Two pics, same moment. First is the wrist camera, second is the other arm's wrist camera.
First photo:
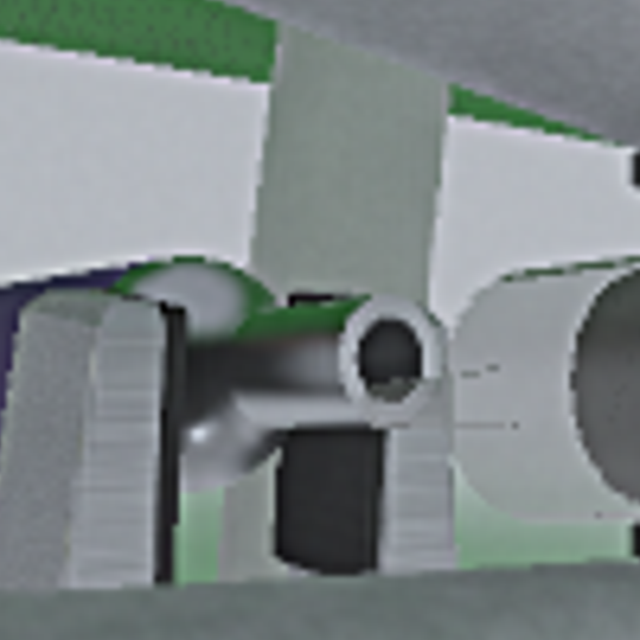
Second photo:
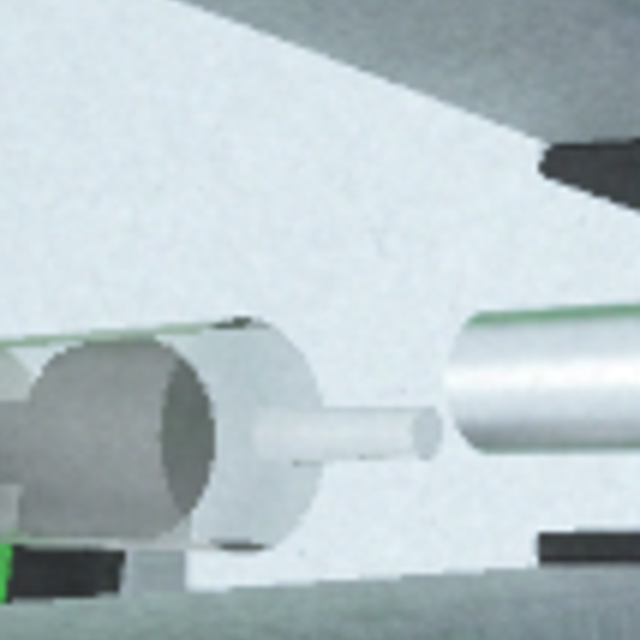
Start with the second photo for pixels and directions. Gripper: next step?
Move the held piece 3.3 mm toward the top of the picture and 4.0 mm further from the camera. Then push it straight in.
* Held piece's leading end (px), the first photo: [379, 406]
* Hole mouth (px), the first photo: [390, 359]
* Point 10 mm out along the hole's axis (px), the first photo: [469, 354]
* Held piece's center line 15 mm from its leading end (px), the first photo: [504, 398]
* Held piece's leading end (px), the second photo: [427, 431]
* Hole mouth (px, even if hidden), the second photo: [491, 383]
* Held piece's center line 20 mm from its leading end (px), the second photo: [233, 436]
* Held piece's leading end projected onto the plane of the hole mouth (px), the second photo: [458, 431]
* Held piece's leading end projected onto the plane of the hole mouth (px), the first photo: [357, 407]
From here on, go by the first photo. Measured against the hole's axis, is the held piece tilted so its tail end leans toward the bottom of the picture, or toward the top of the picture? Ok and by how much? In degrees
1.0 deg up
